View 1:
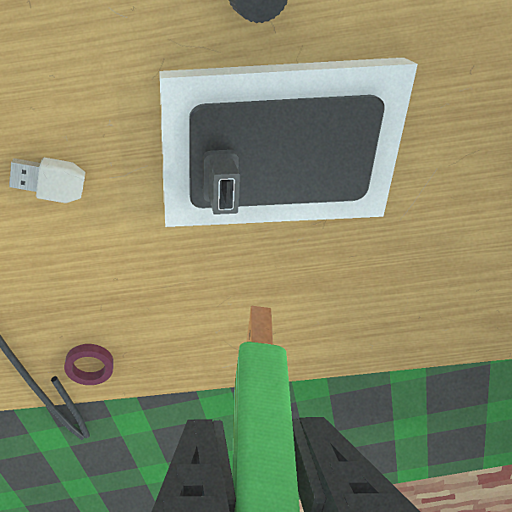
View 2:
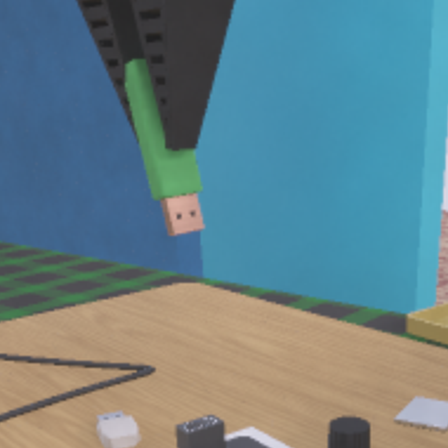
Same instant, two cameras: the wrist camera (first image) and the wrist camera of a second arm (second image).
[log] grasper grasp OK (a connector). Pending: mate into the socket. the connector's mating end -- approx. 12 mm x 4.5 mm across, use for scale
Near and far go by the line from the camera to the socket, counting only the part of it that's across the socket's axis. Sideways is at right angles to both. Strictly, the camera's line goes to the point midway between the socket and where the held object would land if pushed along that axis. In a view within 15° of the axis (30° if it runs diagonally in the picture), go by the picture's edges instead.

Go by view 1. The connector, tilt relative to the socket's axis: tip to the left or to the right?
Right
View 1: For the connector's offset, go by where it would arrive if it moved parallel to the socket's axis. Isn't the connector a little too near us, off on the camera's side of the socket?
Yes
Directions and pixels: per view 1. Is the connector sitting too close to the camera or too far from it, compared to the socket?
Too close
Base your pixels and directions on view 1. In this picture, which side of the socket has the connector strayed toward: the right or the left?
It has strayed toward the left.
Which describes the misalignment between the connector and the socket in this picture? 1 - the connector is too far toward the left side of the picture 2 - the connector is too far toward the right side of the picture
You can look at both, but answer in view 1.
1
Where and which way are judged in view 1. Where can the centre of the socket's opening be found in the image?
[226, 194]
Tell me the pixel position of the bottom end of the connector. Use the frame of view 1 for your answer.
[258, 324]
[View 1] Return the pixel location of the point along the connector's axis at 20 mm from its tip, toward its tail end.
[260, 400]
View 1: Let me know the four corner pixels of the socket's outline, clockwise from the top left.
[219, 179], [233, 179], [232, 208], [219, 209]
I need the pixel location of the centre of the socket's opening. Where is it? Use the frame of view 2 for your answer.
[199, 423]
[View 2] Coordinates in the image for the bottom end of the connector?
[186, 232]
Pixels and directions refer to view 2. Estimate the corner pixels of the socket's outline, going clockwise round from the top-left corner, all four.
[182, 426], [210, 417], [217, 421], [189, 430]
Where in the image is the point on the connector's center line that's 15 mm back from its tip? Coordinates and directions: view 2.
[176, 186]
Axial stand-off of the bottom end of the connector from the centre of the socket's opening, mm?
69.7 mm
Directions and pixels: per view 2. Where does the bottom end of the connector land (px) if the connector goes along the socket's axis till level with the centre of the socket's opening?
[203, 417]
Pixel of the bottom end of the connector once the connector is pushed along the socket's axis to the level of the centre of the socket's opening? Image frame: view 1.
[215, 185]
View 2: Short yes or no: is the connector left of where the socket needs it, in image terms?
No
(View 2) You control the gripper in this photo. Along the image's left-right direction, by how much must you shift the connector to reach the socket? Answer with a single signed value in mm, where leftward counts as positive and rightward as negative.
+1.5 mm
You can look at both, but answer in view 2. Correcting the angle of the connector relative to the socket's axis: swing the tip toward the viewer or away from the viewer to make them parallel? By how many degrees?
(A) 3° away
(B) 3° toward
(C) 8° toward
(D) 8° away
D
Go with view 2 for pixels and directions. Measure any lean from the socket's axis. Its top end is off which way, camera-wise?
Away from the camera.
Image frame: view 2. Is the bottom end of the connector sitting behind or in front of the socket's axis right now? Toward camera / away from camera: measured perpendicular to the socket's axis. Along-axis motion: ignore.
Behind
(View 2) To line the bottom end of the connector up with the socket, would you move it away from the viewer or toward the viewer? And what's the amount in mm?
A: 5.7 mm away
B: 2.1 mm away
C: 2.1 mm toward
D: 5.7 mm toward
D
